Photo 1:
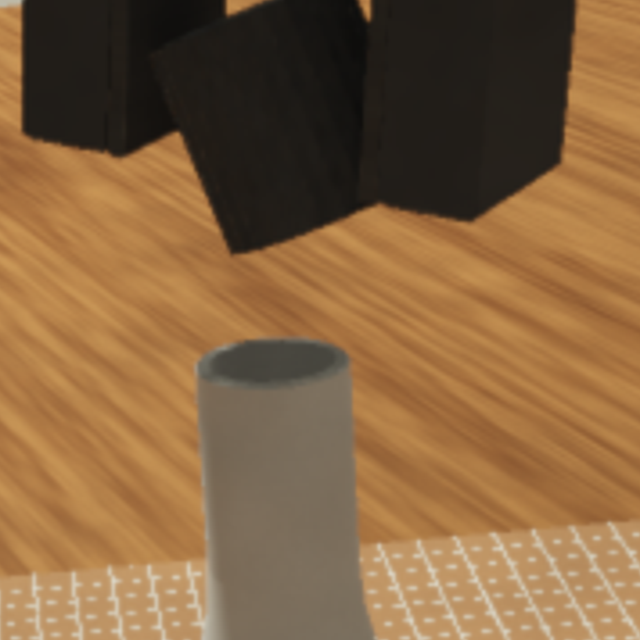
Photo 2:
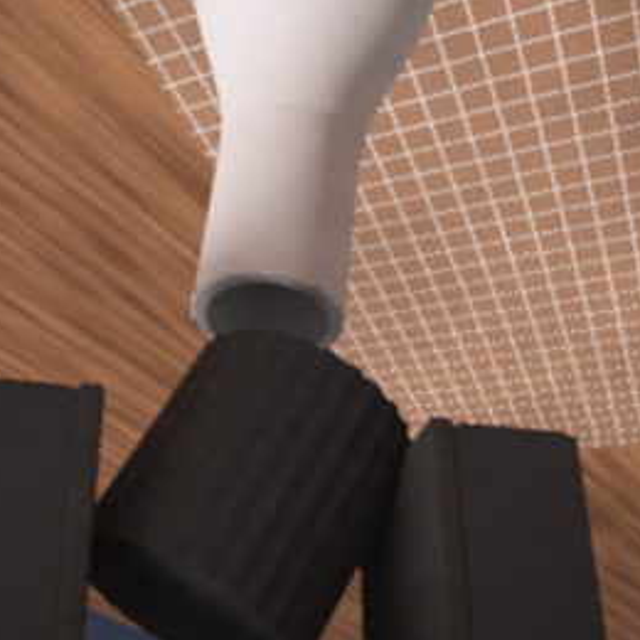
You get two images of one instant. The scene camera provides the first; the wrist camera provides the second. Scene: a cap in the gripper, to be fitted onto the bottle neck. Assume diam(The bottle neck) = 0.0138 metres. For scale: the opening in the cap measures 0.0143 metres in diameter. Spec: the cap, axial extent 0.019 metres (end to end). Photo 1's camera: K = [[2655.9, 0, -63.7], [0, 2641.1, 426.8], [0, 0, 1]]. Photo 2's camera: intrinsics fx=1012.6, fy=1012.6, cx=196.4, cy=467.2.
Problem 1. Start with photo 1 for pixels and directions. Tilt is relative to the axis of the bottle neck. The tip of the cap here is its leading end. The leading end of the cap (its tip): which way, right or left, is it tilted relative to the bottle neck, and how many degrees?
Right, 19°

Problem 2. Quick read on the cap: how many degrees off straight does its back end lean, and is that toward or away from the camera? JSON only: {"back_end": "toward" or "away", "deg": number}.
{"back_end": "away", "deg": 9}

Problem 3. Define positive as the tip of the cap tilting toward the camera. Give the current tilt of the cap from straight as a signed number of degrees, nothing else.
9

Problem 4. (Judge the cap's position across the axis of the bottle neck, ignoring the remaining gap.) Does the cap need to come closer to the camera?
Yes.

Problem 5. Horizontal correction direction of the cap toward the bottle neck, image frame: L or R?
L

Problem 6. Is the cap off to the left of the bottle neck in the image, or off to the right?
It's off to the right.

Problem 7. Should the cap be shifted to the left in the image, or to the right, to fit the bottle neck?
It should be shifted to the left.
